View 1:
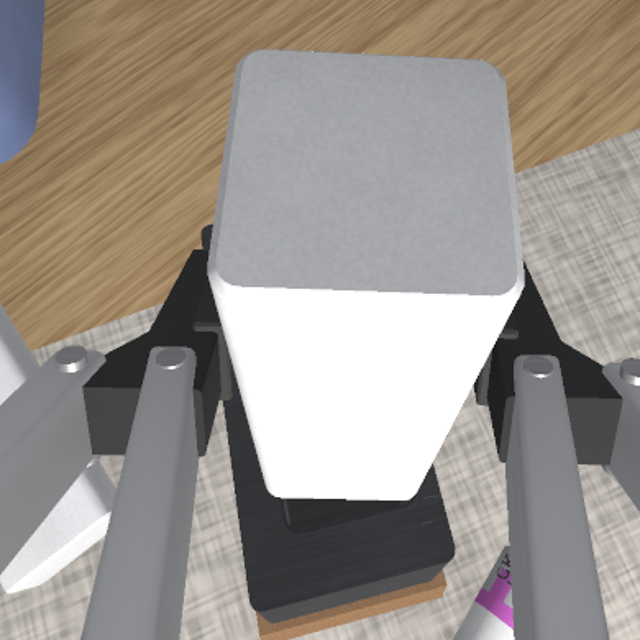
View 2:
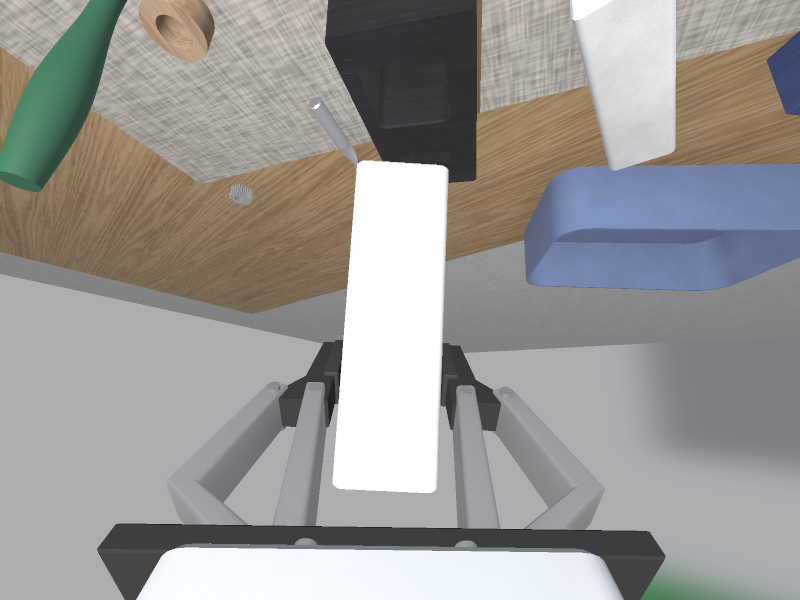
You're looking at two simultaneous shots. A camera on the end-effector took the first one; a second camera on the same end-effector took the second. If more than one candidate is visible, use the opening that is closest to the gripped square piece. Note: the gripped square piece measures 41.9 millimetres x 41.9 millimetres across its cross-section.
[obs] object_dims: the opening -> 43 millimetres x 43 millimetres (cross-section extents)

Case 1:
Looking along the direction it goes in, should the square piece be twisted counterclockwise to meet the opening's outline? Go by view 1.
Yes.

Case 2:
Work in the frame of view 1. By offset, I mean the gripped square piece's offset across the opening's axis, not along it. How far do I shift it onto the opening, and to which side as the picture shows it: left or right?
1.1 mm to the left

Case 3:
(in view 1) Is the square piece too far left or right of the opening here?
right

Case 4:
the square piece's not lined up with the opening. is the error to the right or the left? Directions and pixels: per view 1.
to the right

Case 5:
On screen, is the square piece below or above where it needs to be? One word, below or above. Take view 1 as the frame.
below
